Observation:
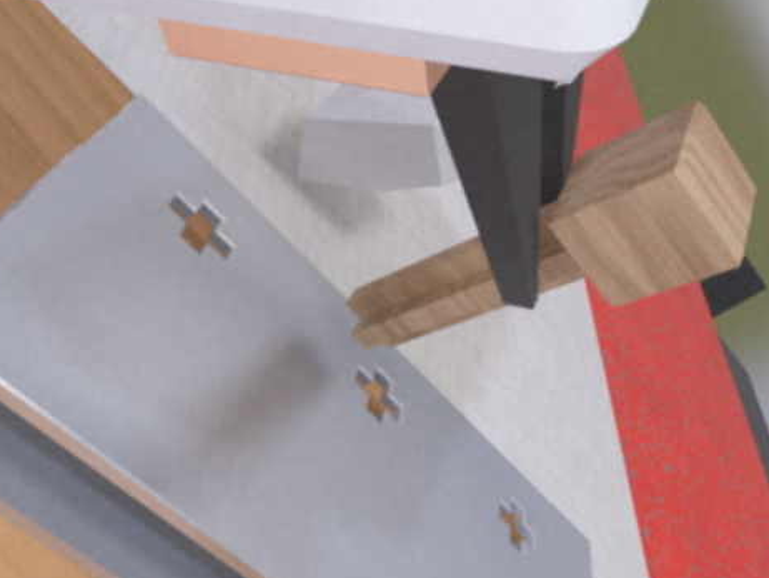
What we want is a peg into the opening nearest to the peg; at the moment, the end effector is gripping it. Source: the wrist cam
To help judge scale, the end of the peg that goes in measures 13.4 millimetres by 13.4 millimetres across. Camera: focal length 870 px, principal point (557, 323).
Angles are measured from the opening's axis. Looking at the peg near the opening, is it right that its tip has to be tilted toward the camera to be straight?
Yes

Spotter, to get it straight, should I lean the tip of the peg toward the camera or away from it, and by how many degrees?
Toward the camera, 19°

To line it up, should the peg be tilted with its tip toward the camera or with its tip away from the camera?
Tilt it 19° with its tip toward the camera.

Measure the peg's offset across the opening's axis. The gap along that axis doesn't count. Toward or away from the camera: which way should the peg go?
Away from the camera

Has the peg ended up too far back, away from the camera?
No

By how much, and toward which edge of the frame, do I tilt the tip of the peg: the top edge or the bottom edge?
8° toward the bottom edge

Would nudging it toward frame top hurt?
Yes
